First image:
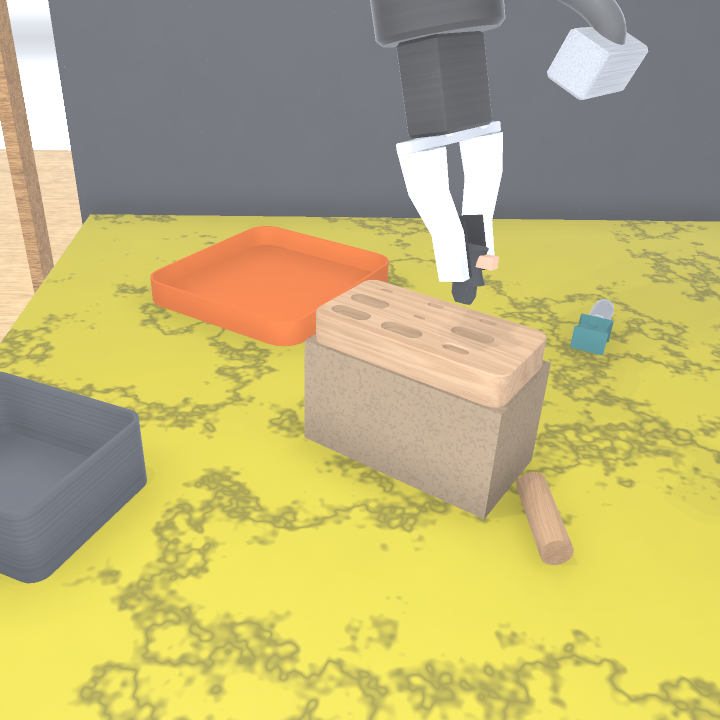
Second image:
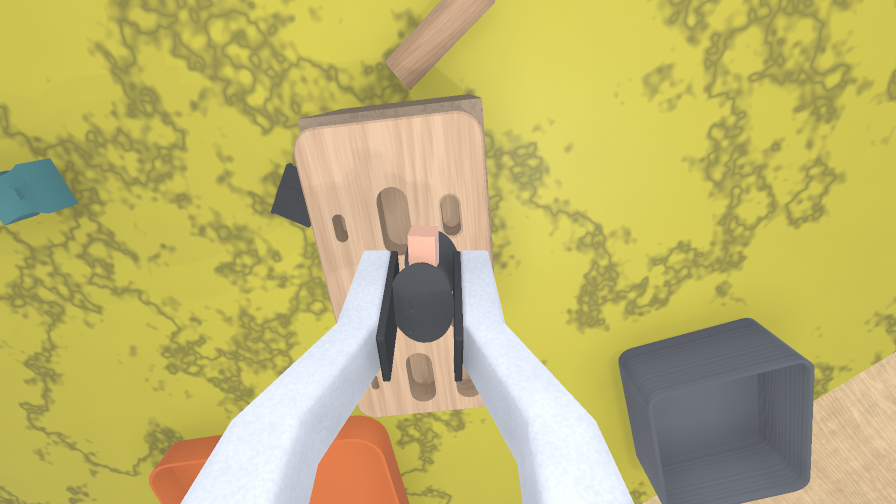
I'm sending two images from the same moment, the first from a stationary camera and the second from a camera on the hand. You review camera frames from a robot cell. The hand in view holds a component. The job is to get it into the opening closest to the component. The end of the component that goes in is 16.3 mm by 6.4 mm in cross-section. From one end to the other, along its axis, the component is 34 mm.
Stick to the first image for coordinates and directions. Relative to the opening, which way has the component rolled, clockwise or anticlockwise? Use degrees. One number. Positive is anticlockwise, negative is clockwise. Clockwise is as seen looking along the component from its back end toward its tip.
-6
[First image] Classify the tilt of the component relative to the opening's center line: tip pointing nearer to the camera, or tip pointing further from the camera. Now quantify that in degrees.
nearer, 8°
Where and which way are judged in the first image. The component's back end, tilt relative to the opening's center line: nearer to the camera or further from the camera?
further
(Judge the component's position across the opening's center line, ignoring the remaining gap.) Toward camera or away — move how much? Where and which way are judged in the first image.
5.6 mm toward the camera.
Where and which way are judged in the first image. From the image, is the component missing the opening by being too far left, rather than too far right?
No
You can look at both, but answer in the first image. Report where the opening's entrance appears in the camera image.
(455, 348)
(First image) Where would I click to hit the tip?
(462, 302)
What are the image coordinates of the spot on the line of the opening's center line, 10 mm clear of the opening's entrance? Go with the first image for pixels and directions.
(457, 334)
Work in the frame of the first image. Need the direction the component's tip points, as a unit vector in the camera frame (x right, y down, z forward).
[-0.04, 0.93, 0.37]
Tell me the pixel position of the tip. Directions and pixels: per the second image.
(437, 247)
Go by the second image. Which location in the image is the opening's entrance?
(450, 216)
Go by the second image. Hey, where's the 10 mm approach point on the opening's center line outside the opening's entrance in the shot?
(451, 224)
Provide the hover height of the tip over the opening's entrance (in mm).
28.8 mm
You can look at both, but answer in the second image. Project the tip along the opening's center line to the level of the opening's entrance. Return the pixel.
(438, 221)
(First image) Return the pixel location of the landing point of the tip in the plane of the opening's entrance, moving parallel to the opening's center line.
(457, 344)
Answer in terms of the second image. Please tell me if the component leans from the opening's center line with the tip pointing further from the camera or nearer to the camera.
nearer
